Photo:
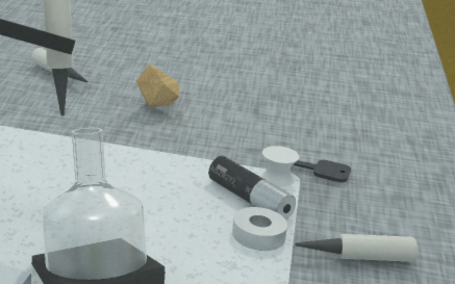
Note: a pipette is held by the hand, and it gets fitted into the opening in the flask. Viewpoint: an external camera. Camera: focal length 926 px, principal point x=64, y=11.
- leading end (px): x=62, y=115
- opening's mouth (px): x=86, y=130
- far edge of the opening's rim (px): x=86, y=128
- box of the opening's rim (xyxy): [74, 128, 99, 133]
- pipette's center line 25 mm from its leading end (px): x=60, y=75
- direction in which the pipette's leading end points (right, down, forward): [0.05, 1.00, 0.07]
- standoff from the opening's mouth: 13 mm
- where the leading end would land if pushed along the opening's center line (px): x=64, y=135
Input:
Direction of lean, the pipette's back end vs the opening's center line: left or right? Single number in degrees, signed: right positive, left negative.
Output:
1
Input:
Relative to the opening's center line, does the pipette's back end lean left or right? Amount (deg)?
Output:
1° right
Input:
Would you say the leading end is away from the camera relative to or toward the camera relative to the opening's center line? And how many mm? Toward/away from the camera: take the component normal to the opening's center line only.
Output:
Can't tell exactly from this view: probably between 16 mm toward and 2 mm toward. I'd look again from closer, or from another side.
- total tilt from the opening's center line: 1°
